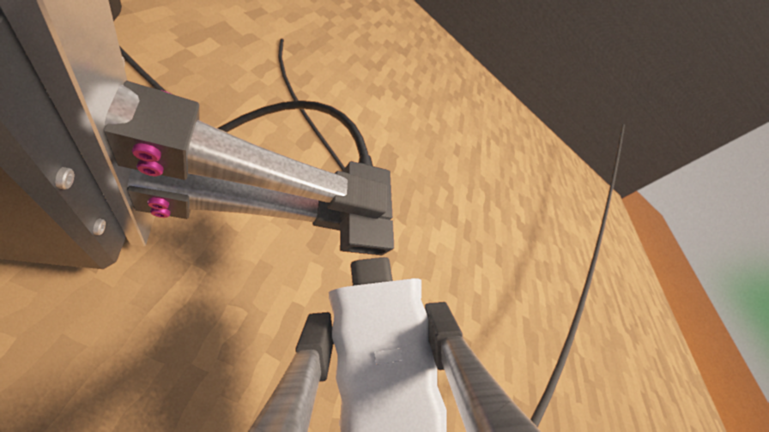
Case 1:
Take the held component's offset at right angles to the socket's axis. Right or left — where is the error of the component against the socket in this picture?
Right

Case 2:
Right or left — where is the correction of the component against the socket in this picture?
Left

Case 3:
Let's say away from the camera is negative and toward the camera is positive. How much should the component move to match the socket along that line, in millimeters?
-2.3 mm

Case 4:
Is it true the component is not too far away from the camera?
Yes

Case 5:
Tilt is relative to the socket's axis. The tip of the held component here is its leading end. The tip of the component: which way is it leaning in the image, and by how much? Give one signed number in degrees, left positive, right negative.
6°

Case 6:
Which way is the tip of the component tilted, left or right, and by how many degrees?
Left, 6 degrees

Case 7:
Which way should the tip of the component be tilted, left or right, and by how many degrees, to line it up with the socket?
Right, 6 degrees
